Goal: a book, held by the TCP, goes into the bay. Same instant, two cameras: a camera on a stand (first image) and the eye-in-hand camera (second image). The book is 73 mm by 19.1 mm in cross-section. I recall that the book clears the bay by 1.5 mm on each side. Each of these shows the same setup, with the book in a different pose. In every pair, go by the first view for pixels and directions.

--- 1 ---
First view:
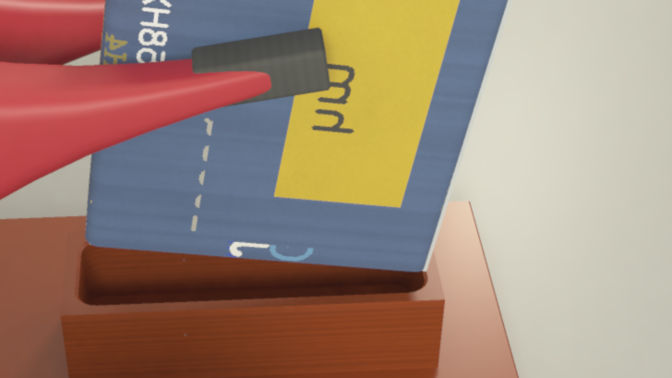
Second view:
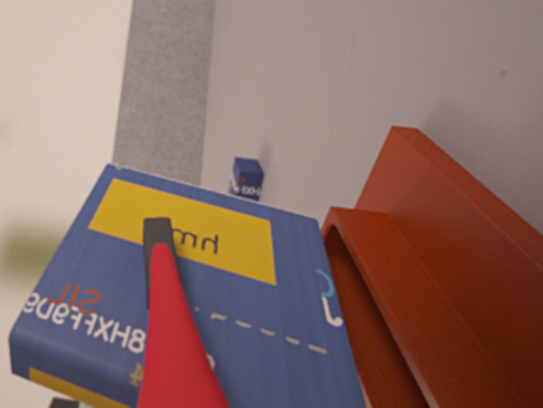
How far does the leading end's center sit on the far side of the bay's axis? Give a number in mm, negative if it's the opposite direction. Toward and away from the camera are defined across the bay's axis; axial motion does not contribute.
-3.1
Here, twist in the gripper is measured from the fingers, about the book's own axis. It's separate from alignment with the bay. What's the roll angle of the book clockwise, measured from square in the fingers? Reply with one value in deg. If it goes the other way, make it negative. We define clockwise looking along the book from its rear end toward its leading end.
-1
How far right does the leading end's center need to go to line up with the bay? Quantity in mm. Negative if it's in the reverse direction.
-1.4
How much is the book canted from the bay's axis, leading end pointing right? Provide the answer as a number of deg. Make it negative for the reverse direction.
-9
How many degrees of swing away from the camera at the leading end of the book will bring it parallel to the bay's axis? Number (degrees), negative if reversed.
-2
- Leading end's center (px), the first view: [256, 230]
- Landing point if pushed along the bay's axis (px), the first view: [257, 273]

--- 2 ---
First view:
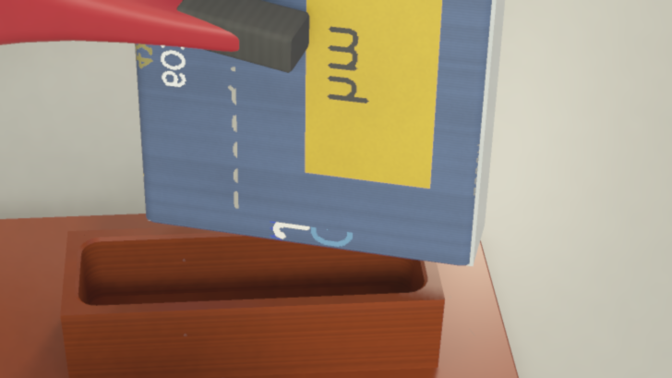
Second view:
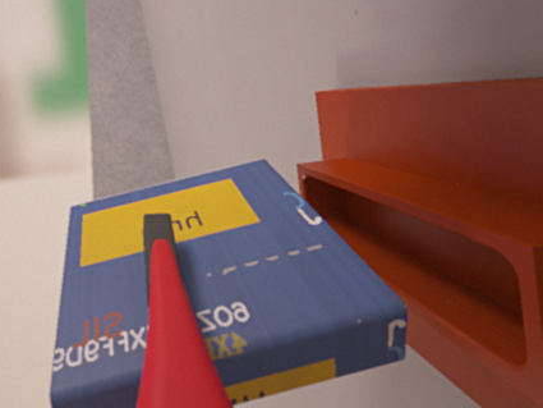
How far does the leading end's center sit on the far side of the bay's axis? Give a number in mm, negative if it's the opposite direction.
+3.3
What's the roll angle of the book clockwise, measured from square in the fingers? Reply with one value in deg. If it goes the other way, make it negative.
-9
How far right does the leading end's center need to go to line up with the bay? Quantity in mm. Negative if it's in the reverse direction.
-13.9
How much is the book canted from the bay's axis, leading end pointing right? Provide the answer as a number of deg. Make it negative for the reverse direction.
0
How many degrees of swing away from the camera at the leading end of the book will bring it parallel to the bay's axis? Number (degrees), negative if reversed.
+7
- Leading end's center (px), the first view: [313, 222]
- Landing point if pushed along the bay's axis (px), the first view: [312, 254]

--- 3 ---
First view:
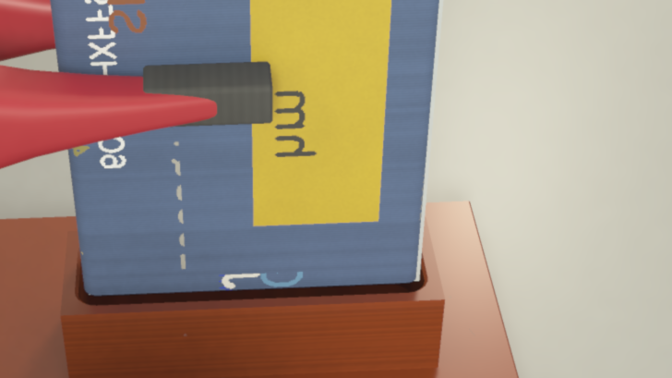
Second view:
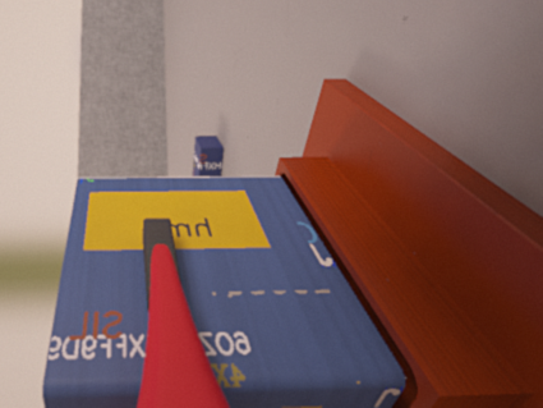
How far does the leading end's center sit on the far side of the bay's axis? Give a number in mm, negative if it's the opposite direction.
0.0
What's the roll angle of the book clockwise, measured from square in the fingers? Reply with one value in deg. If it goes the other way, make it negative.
0
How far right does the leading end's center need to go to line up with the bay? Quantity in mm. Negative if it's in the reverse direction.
0.0
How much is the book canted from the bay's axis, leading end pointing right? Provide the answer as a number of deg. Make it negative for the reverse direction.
0
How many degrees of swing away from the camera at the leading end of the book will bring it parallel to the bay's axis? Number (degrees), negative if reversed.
0
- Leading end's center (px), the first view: [250, 262]
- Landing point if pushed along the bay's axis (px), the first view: [250, 264]

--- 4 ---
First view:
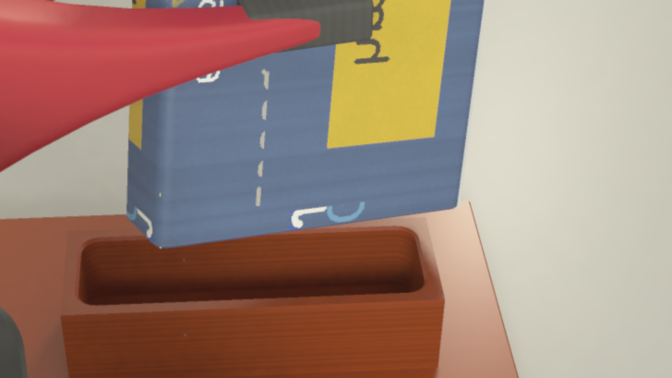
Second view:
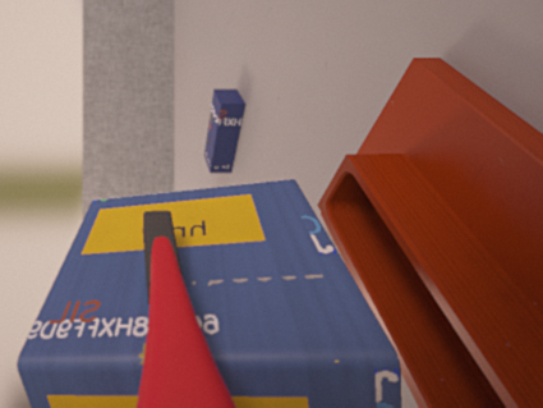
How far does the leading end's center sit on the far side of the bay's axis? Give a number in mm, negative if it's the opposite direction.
-0.2
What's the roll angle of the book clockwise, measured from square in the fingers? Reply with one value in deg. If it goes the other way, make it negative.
-11
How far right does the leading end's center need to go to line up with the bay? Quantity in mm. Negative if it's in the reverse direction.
-10.2
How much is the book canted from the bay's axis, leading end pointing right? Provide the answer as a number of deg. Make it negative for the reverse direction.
-4
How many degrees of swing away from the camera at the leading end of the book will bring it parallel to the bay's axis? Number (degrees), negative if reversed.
+16
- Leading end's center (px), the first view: [296, 211]
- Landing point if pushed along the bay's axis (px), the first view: [296, 264]

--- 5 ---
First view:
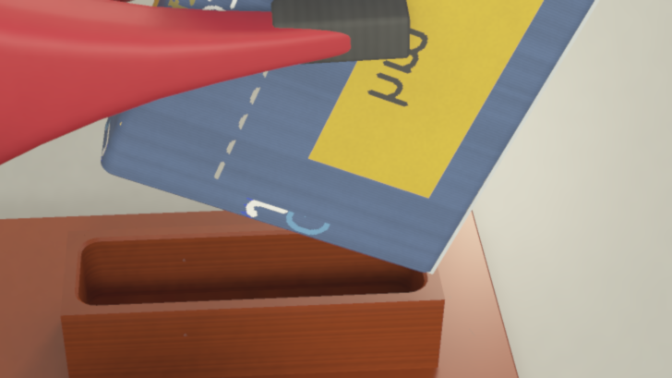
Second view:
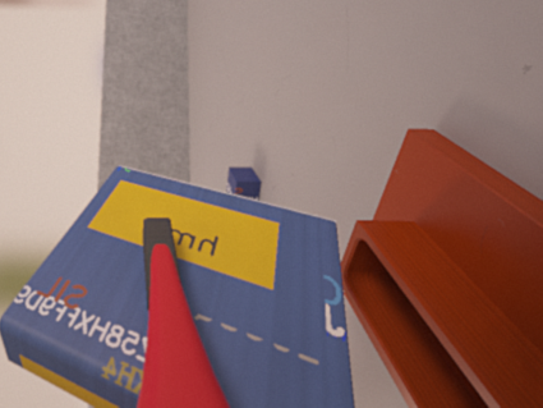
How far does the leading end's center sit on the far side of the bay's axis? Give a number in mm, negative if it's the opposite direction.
-7.4
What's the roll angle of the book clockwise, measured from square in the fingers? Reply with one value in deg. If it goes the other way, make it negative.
0
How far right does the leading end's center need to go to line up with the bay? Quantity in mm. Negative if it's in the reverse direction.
-4.4
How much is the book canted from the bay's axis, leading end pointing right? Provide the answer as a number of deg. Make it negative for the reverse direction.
-23
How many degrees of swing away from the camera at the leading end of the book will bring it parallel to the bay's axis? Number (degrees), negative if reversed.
+2
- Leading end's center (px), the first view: [270, 198]
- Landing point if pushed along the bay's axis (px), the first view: [270, 285]
